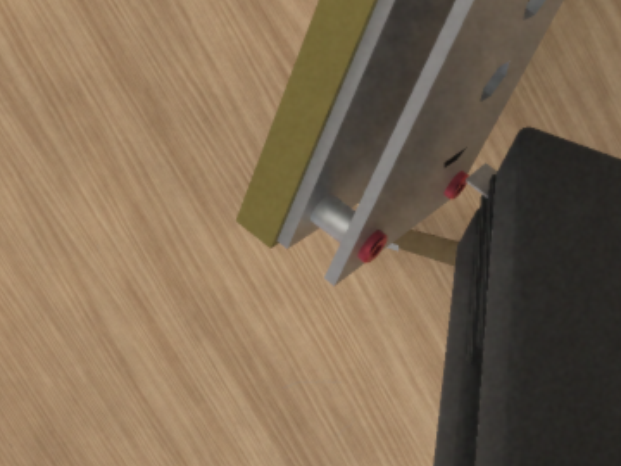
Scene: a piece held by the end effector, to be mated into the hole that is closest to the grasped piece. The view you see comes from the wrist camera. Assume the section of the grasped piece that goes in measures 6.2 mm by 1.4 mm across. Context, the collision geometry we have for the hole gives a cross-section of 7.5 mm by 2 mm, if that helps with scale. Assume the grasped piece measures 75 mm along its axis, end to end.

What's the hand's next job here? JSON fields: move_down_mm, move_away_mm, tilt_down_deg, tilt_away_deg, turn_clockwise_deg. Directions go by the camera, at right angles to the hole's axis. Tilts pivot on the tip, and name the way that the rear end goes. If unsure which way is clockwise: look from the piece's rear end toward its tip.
{"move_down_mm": 0.1, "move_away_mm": 0.3, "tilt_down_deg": 0, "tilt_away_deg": 0, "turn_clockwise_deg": 6}
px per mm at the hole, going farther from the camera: 1.5
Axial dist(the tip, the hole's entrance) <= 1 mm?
no
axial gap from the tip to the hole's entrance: 4 mm
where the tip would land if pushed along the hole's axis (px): [453, 158]
